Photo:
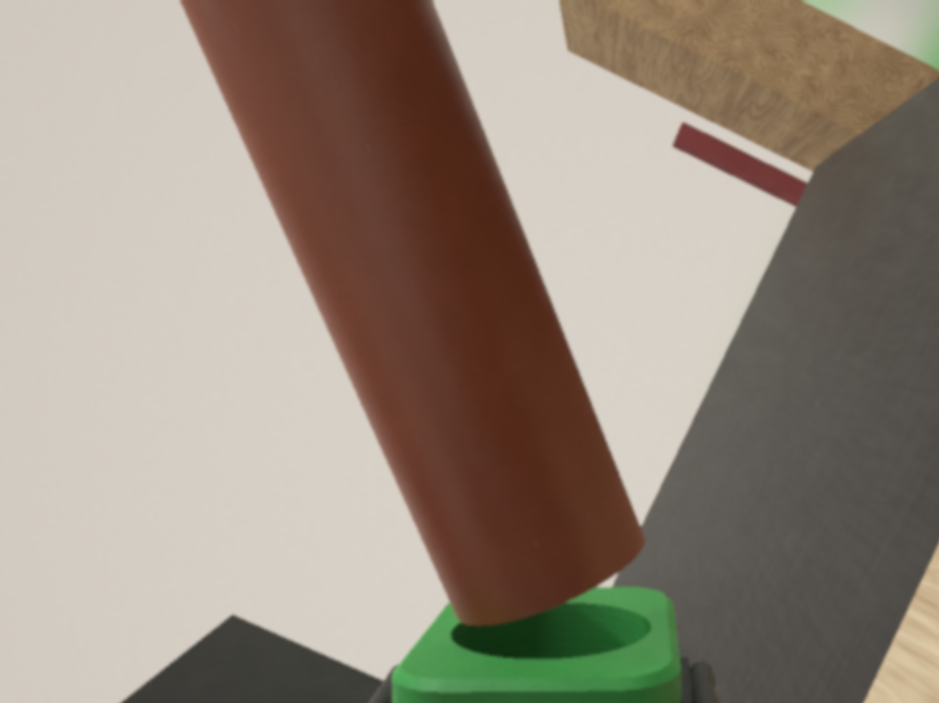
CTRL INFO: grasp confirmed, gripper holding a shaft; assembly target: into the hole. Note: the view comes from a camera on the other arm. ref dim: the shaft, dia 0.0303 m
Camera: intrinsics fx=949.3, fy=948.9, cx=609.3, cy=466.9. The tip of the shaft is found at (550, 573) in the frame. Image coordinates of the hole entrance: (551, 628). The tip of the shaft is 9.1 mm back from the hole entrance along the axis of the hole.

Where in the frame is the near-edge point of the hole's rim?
(552, 659)
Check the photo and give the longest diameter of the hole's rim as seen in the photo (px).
200 px
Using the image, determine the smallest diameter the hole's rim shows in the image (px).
56 px
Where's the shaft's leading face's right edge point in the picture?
(644, 536)
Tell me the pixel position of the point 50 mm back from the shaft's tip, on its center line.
(415, 253)
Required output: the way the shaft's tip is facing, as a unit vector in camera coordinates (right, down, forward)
[0.36, 0.91, 0.21]
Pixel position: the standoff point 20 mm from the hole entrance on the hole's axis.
(547, 498)
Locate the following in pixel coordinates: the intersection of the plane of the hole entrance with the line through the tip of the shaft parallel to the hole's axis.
(552, 633)
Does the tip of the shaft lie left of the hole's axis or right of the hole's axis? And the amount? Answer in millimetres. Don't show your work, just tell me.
Right, 0.1 mm
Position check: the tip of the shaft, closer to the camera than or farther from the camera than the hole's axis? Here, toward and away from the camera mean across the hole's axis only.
Closer
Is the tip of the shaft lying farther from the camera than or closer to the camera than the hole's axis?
Closer
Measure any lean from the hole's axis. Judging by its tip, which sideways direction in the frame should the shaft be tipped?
Left
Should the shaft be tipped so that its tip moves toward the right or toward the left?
Its tip should move toward the left.
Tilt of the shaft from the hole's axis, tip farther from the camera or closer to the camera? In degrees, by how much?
Farther, 5°
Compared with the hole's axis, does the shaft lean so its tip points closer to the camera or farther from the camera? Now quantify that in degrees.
Farther, 5°
